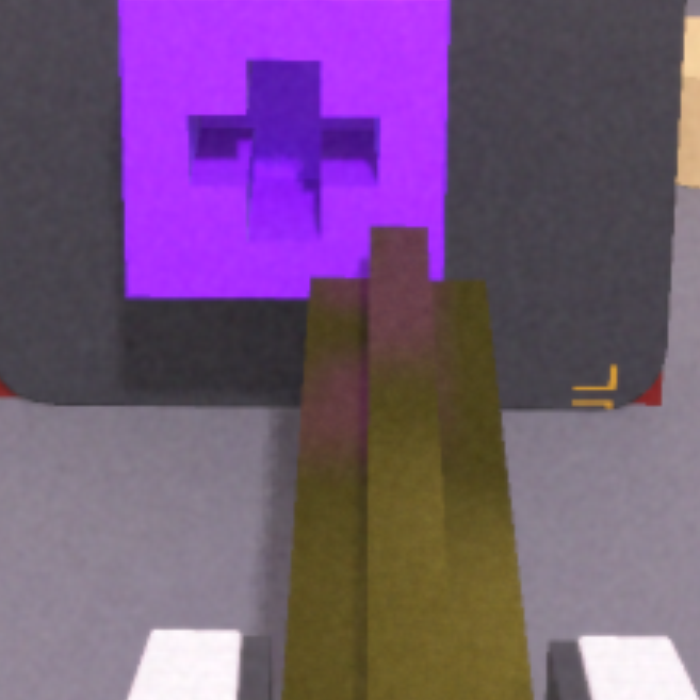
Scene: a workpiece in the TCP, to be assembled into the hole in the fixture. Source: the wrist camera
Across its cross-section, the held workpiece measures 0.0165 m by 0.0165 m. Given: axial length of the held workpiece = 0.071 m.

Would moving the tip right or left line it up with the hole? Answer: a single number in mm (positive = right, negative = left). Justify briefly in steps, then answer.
Tip at (397, 303), hole at (283, 151)
Gap along the axis ≈ 4.8 mm
Pushed straight in, it lands at (395, 282)
Its miss has a component of 109.0 px right
Scale that way ≈ 10.35 px/mm
Offset = 109.0 / 10.35 = 10.5 mm
So: -10.5
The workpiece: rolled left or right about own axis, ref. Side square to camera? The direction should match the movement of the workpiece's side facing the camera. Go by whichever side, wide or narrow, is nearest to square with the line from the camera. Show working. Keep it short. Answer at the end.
Across its tip, its midline runs from (310, 301) to (484, 304)
Square to the camera, that would run from (310, 303) to (484, 302)
So it's rolled about 2° right
So: right
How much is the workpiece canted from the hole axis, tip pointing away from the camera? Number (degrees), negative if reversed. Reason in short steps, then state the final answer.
If it were straight, the workpiece would be seen about 25° from end-on
It's seen about 31° from end-on
Its rear end leans 31 - 25 = 6° away from the camera, so its tip points towards the camera
So: -6
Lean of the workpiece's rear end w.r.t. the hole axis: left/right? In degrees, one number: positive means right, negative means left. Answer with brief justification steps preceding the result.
Tip at (397, 303)
50 mm back along its center line: (405, 691)
If it were straight, that would be at (426, 622)
The difference has a component of 21.0 px left
At about 14.84 px/mm, that's 21.0 / 14.84 = 1.4 mm
Its rear end leans asin(1.4 / 50) = 2° that way, so its tip points right
So: -2
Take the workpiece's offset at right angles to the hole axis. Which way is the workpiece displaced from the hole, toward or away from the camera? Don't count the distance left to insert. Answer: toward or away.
away
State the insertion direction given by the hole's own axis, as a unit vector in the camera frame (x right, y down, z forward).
[0.03, -0.24, 0.97]
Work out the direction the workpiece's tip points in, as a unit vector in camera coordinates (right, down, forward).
[0.06, -0.35, 0.93]
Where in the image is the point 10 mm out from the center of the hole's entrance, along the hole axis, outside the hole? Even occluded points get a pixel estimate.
(281, 189)
